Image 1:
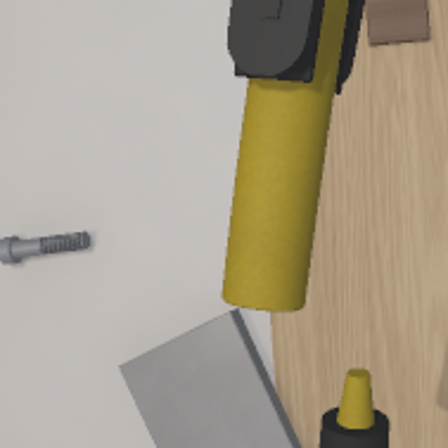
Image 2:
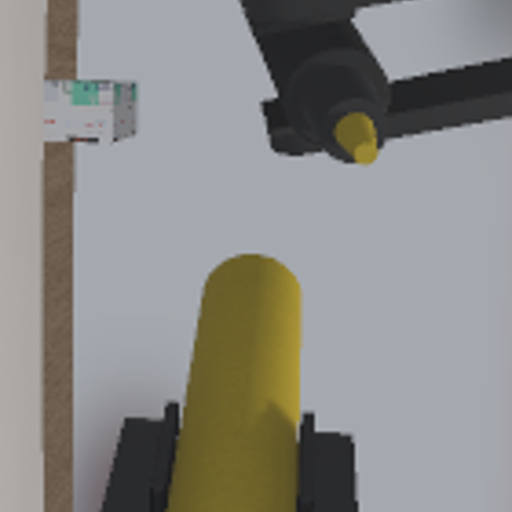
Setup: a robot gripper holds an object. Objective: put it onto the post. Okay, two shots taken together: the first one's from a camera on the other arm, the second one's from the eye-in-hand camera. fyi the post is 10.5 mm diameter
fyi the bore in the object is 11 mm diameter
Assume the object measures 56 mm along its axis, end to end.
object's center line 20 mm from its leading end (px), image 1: (279, 174)
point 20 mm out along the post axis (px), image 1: (367, 228)
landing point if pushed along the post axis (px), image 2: (249, 286)
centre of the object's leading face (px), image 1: (263, 303)

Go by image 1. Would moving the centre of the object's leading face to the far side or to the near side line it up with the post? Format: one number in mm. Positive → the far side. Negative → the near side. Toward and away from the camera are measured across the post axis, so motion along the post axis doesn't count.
-19.2

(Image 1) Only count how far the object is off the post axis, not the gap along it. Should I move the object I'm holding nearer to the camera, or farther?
I should move it nearer.
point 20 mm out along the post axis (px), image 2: (403, 227)
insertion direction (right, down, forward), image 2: [-0.17, -0.51, 0.84]
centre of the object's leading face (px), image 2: (252, 297)
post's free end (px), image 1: (358, 372)
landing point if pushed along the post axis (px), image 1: (262, 319)
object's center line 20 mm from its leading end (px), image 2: (244, 379)
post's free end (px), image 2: (366, 154)
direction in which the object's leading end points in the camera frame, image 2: [0.01, -0.47, 0.88]
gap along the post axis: 2.7 mm

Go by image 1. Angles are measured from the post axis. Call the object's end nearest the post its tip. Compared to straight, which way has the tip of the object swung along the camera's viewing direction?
Toward the camera

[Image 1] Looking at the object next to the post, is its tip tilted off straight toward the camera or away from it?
Its tip is tilted off toward the camera.

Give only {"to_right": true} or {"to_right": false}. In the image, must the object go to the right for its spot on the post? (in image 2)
{"to_right": true}

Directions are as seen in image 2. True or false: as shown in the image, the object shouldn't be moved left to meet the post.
True

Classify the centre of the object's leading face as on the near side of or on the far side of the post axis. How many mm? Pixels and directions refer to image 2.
12.7 mm to the far side

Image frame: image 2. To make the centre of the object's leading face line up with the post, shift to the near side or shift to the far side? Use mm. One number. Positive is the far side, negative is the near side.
-12.7
